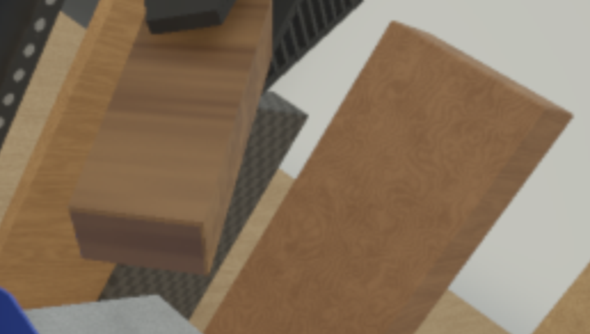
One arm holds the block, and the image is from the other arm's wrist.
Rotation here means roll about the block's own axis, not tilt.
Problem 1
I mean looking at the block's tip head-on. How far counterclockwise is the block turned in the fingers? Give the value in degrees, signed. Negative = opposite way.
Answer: -12.4
